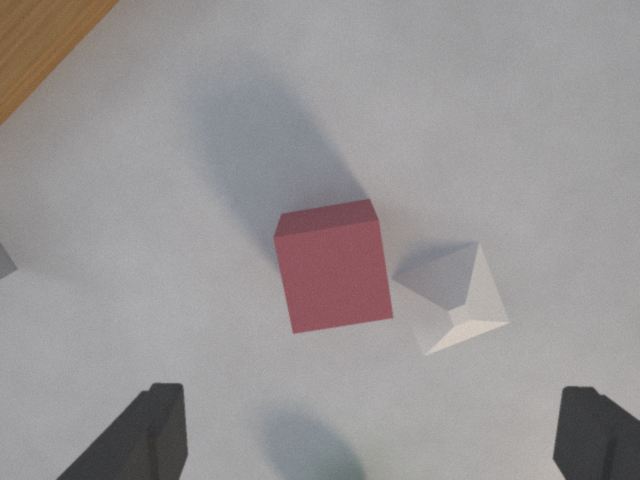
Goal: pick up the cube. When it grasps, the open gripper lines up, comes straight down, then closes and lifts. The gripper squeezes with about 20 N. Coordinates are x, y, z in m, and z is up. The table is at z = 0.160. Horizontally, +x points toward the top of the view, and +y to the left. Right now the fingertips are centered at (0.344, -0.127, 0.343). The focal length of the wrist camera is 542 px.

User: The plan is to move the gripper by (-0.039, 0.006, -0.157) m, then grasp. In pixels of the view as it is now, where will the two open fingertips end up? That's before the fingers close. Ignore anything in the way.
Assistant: (255, 300) and (402, 302)

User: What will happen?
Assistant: It's held firmly, and lifts cleanly.

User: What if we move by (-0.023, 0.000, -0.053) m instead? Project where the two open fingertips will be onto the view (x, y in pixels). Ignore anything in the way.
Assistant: (233, 384) and (474, 386)

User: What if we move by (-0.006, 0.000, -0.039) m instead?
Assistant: (222, 356) and (494, 358)

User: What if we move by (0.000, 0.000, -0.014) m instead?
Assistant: (201, 383) and (530, 386)

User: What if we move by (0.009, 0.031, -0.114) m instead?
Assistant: (177, 228) and (361, 230)

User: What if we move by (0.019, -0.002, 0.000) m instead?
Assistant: (190, 330) and (579, 333)

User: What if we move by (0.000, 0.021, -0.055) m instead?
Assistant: (159, 310) and (406, 312)

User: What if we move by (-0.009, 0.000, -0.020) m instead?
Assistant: (209, 403) and (517, 406)
